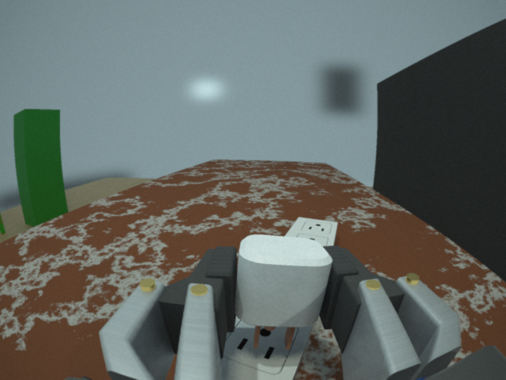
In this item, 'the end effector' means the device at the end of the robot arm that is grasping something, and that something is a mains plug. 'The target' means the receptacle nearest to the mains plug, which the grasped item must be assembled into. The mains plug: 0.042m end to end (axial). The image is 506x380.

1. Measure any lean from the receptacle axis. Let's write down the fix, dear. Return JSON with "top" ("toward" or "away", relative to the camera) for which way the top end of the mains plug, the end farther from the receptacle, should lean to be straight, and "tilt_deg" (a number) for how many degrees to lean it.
{"top": "toward", "tilt_deg": 8}
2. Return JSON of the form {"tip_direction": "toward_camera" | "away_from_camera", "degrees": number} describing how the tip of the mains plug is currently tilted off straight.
{"tip_direction": "toward_camera", "degrees": 8}
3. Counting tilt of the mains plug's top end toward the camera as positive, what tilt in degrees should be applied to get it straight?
8°
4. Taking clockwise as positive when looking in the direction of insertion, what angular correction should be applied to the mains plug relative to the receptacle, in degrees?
23°
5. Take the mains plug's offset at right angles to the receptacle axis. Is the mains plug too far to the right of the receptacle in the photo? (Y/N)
Y
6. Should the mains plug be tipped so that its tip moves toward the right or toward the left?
Its tip should move toward the right.
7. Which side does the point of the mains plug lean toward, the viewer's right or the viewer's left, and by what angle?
The viewer's left, 4°
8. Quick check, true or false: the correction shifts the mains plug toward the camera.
False
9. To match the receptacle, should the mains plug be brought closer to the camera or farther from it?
Farther
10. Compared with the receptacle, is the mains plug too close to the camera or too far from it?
Too close
